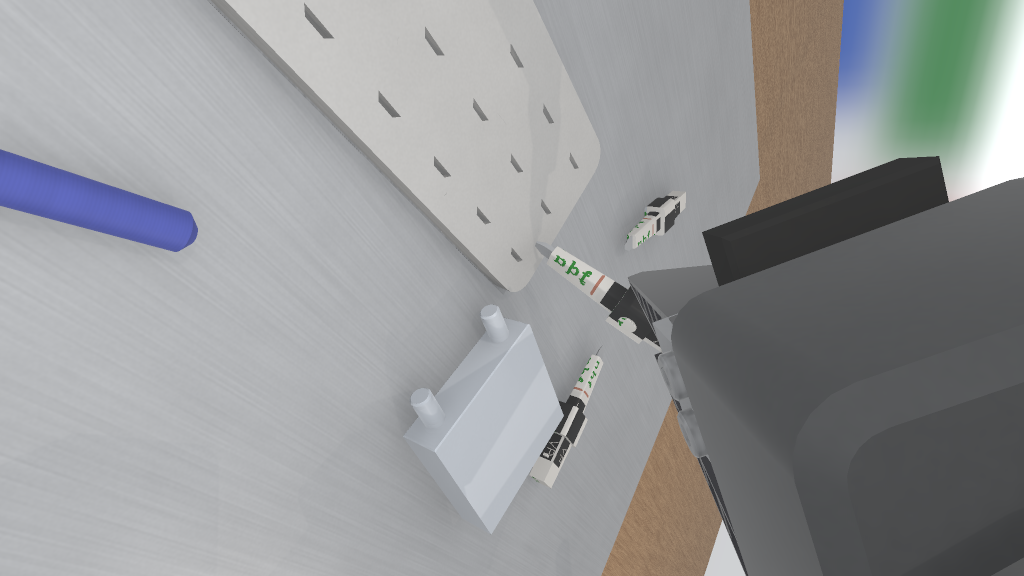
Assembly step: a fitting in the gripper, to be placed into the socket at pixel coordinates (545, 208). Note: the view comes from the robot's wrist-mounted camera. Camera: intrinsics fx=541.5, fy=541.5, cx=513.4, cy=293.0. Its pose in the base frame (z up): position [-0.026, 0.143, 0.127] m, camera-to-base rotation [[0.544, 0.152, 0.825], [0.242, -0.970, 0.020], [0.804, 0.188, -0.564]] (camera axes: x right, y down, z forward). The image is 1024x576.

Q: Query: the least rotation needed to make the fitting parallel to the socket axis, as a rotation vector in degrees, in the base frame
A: [-15, -26, -4]
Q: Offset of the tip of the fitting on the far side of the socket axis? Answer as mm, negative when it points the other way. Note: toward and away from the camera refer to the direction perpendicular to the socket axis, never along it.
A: -1
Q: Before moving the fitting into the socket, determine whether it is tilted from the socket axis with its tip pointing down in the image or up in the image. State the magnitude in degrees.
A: Up, 17 deg
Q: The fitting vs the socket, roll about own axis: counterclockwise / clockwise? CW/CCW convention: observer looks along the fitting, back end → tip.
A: Clockwise
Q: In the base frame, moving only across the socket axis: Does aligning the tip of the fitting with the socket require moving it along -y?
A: No
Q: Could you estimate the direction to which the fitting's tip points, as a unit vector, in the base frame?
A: [-0.41, 0.36, -0.84]
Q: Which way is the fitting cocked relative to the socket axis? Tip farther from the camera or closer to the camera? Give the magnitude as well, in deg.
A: Closer, 26 deg
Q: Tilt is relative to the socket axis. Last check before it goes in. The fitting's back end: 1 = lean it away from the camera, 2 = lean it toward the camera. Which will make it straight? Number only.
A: 2
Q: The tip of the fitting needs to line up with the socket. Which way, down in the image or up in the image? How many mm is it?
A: Up, 12 mm
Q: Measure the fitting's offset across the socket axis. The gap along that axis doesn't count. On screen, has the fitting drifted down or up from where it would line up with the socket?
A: Down
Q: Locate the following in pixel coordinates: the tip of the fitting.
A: [535, 243]
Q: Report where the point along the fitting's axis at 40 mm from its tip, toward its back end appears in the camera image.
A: [637, 314]
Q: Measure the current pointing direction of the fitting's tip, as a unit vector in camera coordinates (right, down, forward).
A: [-0.81, -0.57, 0.15]
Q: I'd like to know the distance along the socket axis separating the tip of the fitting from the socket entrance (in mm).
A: 1 mm
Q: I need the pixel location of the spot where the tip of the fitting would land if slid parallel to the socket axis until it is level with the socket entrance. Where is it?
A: [533, 243]
